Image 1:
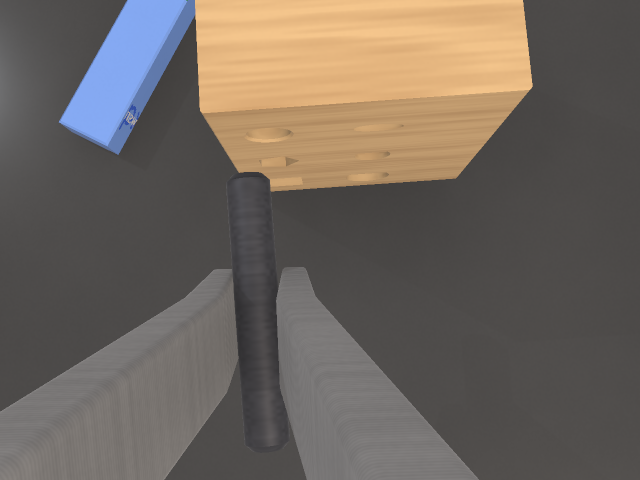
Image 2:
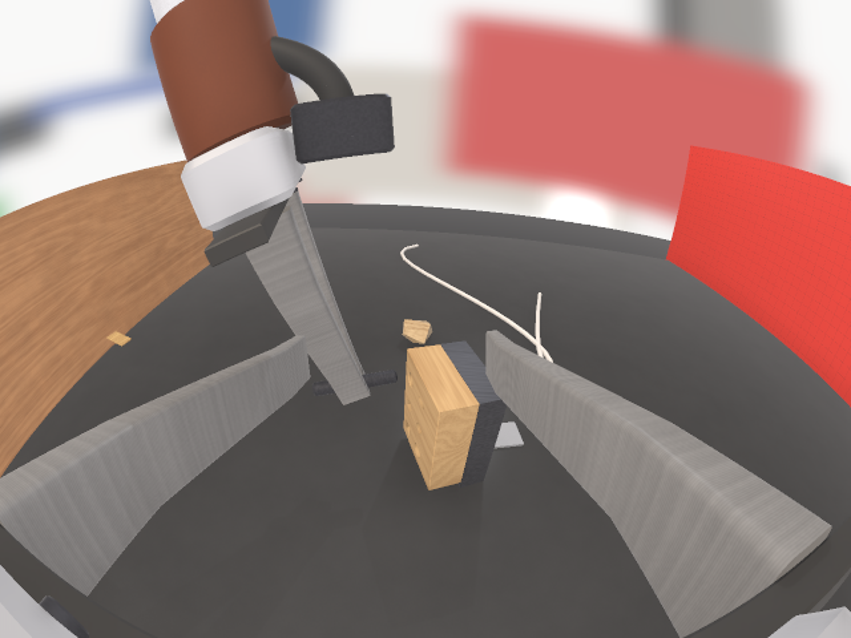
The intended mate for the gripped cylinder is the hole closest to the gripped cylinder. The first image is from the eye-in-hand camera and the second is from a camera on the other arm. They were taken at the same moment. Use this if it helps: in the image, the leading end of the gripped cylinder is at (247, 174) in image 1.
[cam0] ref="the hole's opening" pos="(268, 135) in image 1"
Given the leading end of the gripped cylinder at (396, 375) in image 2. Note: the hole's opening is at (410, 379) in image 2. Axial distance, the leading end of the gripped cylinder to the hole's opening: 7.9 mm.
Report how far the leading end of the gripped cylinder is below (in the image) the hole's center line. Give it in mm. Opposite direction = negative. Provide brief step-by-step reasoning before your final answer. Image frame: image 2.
Tip at (396, 375), hole at (410, 379)
Gap along the axis ≈ 7.9 mm
Pushed straight in, it lands at (408, 374)
Its miss has a component of 6.0 px up in the image
Scale that way ≈ 1.6 px/mm
Offset = 6.0 / 1.6 = 3.8 mm
=> -3.8
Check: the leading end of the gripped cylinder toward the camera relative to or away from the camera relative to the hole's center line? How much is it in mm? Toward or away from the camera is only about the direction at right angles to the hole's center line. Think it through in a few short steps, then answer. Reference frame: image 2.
Image 2: tip at (396, 375), hole at (410, 379)
Image 1: tip at (247, 174), hole at (268, 135)
Let g be the gap along the axis, d the offset away from image 2's camera, and s the offset downward in image 2
s ≈ -3.8 mm
In image 2 it looks 8.4 mm out along the axis: 0.97 g + 0.25 d = 8.4
In image 1 it looks -4.6 mm across the axis (right is positive): -0.71 d + 0.7 s = -4.6
Solving: g = 8.0 mm, d = 2.7 mm
=> away, 2.7 mm
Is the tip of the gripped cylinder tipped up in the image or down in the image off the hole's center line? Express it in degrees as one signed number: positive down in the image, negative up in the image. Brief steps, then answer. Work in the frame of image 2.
Tip at (396, 375)
50 mm back along its center line: (316, 389)
If it were straight, that would be at (315, 386)
The difference has a component of 3.0 px down in the image
At about 1.67 px/mm, that's 3.0 / 1.67 = 1.8 mm
Its back end leans asin(1.8 / 50) = 2° that way, so its tip points up in the image
=> -2
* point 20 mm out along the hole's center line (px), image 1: (274, 235)
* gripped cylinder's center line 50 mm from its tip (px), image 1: (267, 437)
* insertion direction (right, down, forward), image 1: [-0.07, -0.99, 0.13]
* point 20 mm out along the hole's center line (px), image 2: (378, 384)
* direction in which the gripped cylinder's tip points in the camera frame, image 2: [0.94, -0.13, 0.31]
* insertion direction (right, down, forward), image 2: [0.95, -0.10, 0.31]
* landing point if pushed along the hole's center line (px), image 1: (245, 135)
